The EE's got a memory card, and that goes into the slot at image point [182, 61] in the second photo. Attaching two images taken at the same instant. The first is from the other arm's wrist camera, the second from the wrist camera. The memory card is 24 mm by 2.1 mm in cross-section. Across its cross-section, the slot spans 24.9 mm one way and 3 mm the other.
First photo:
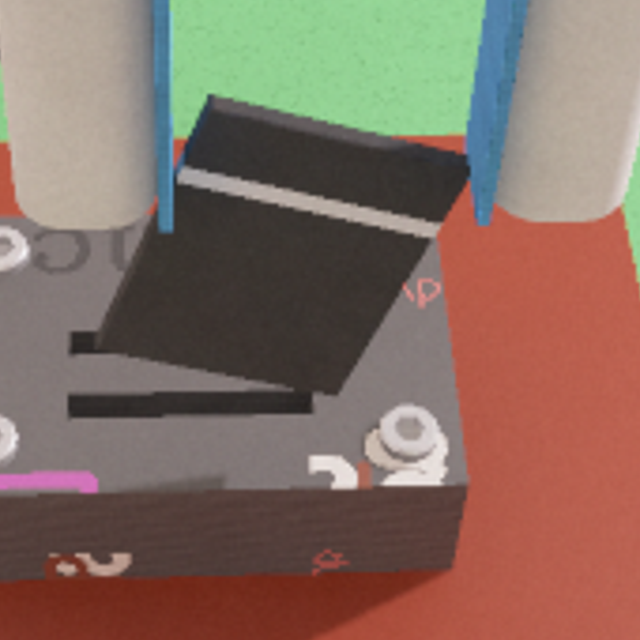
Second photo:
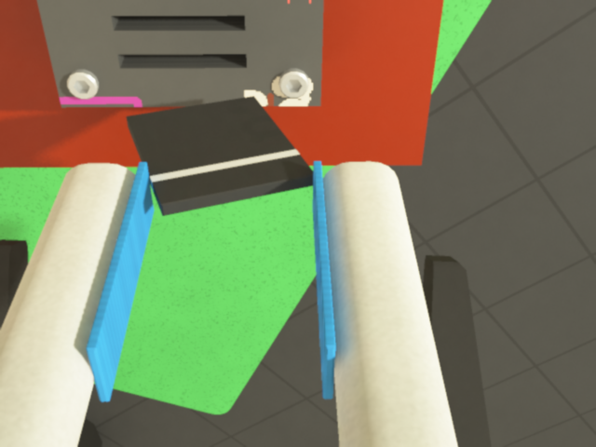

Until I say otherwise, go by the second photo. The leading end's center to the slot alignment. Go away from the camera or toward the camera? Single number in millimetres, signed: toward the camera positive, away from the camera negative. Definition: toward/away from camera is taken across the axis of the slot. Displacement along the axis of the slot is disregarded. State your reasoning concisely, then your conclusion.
The second photo: leading end at [191, 110], slot at [182, 61]
The first photo: leading end at [217, 366], slot at [190, 403]
Let g be the gap along the axis, d the offset away from the second photo's camera, and s the offset to the right in the second photo
s ≈ 3.6 mm
In the second photo it looks 8.2 mm out along the axis: 0.45 g + 0.89 d - 0.02 s = 8.2
In the first photo it looks 3.4 mm out along the axis: 0.56 g - 0.8 d - 0.23 s = 3.4
Solving: g = 12.1 mm, d = 3.2 mm
Answer: 3.2
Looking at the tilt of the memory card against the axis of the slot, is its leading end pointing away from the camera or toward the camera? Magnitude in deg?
Away, 10°
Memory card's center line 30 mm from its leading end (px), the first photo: [335, 148]
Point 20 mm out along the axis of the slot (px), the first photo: [189, 283]
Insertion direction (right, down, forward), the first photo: [-0.03, 0.68, 0.74]
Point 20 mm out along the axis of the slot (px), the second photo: [170, 113]
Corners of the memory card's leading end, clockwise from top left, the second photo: [125, 115], [253, 95], [254, 105], [127, 126]
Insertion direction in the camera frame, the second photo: [-0.02, -0.63, 0.78]
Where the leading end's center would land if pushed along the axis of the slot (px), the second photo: [198, 79]
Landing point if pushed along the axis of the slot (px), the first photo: [217, 437]
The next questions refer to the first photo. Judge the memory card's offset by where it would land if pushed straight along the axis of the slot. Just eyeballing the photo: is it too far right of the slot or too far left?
It's too far right.
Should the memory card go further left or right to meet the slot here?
left
